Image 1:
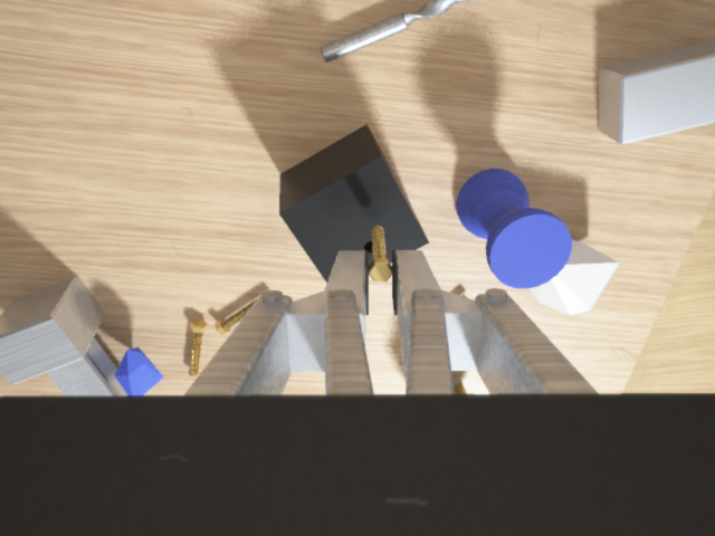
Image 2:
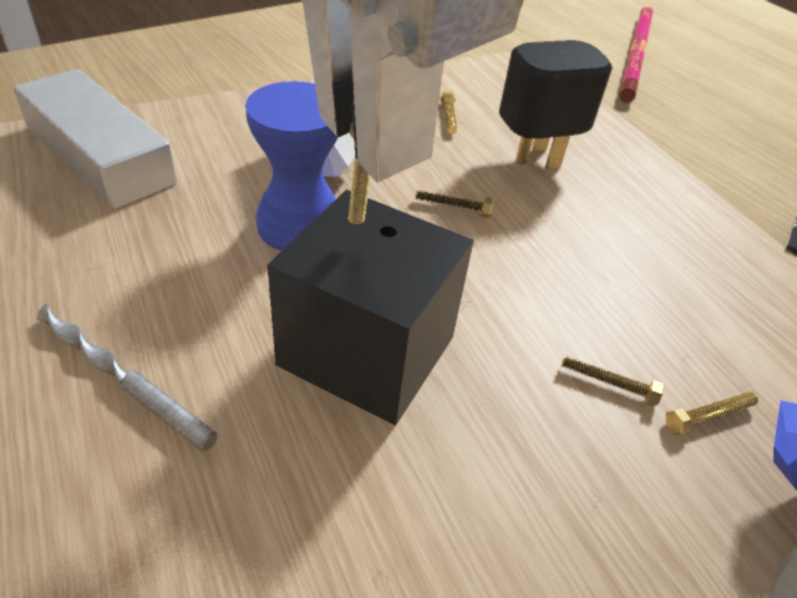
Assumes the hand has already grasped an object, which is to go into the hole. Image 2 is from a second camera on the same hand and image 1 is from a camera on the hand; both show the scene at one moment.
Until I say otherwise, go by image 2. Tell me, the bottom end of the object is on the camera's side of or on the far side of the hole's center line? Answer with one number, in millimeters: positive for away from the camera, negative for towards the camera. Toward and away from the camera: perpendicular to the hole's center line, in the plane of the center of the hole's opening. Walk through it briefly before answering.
Image 2: leading end at x=356, y=219, hole at x=388, y=231
Image 1: leading end at x=377, y=231, hole at x=370, y=247
Let g be the gap along the axis, d the offset away from image 2's camera, and s the offset to the right in image 2
s ≈ -8.1 mm
In image 2 it looks 2.2 mm out along the axis: 0.77 g + 0.64 d + 0.02 s = 2.2
In image 1 it looks 3.6 mm across the axis (right is positive): 0.66 d - 0.75 s = 3.6
Solving: g = 6.2 mm, d = -3.7 mm
Answer: -3.7
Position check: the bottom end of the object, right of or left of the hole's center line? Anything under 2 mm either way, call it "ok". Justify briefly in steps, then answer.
Leading end at x=356, y=219, hole at x=388, y=231
Gap along the axis ≈ 6.2 mm
Pushed straight in, it lands at x=355, y=238
Its miss has a component of 32.4 px left
Scale that way ≈ 4.0 px/mm
Offset = 32.4 / 4.0 = 8.1 mm
Answer: left
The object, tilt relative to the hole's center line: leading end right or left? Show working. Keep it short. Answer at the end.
Leading end at x=356, y=219
10 mm back along its center line: x=360, y=187
If it were straight, that would be at x=357, y=185
The difference has a component of 2.6 px right
At about 4.37 px/mm, that's 2.6 / 4.37 = 0.6 mm
Its back end leans asin(0.6 / 10) = 3° that way, so its leading end points left
Answer: left
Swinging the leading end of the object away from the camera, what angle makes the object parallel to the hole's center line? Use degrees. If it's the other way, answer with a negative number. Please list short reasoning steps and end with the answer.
Leading end at x=356, y=219
10 mm back along its center line: x=360, y=187
If it were straight, that would be at x=357, y=185
The difference has a component of 2.3 px towards the camera
At about 2.6 px/mm, that's 2.3 / 2.6 = 0.9 mm
Its back end leans asin(0.9 / 10) = 5° that way, so its leading end points away from the camera
Answer: -5
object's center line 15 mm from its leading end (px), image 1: x=379, y=252
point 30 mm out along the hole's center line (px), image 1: x=383, y=292
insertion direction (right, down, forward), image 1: [-0.11, -0.48, 0.87]
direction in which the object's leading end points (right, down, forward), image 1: [0.00, -0.48, 0.88]
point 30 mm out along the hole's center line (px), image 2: x=398, y=126
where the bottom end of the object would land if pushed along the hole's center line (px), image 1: x=375, y=223
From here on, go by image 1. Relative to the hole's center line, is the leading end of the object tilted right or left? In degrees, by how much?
right, 6°
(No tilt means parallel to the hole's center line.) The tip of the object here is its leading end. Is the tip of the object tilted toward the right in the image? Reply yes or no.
yes
